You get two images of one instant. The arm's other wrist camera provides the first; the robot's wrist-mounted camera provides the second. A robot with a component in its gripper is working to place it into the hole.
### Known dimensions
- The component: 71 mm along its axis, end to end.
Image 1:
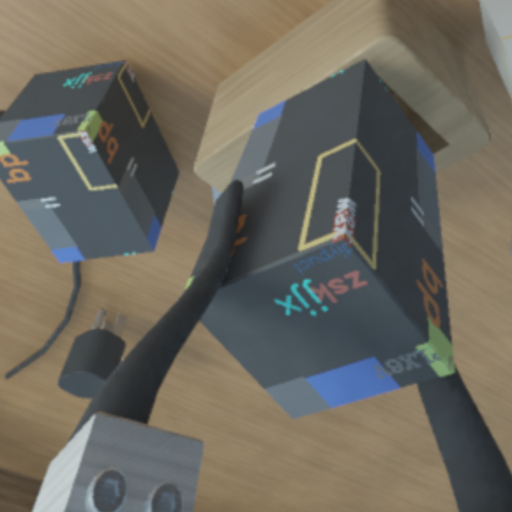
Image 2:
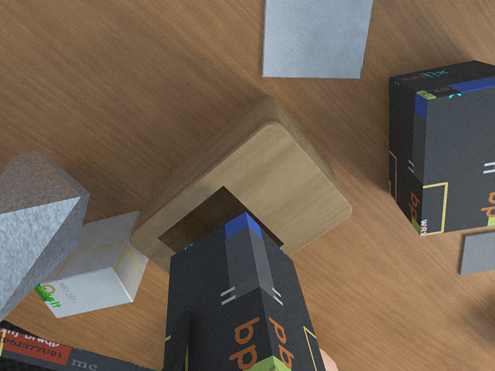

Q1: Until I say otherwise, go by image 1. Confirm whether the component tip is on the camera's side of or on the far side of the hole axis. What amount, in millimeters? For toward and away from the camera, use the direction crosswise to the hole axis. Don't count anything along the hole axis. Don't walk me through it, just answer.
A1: 7.5 mm to the camera's side
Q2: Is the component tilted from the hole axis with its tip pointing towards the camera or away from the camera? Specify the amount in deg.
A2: 8° away
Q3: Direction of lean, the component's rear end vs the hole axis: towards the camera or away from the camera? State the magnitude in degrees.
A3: 8° towards
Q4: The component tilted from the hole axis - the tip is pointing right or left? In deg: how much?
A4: 6° right
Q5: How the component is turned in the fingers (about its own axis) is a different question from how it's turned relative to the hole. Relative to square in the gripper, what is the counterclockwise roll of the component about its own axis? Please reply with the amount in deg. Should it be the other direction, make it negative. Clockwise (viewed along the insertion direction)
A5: -23
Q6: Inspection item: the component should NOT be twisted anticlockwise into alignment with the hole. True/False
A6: False
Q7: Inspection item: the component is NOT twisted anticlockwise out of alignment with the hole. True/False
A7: True
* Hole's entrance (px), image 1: [362, 140]
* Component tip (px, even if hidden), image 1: [346, 133]
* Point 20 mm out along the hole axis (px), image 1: [365, 186]
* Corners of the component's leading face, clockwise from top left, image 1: [261, 113], [365, 59], [431, 154], [329, 198]
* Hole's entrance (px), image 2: [221, 241]
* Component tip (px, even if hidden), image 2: [233, 258]
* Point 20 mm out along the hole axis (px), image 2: [218, 269]
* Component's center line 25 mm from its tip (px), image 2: [239, 301]
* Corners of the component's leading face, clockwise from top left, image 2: [172, 255], [245, 212], [291, 260], [224, 295]
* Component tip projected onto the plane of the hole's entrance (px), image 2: [234, 252]
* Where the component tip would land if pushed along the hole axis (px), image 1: [345, 124]
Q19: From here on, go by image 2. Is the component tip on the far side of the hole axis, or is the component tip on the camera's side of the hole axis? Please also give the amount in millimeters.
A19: 6.7 mm to the far side
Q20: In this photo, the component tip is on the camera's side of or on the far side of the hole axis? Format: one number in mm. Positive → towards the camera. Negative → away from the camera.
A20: -6.7
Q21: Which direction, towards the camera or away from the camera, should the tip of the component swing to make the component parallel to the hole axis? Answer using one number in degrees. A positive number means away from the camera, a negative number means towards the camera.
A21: 7
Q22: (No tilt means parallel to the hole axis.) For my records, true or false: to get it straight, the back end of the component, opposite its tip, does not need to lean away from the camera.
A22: True
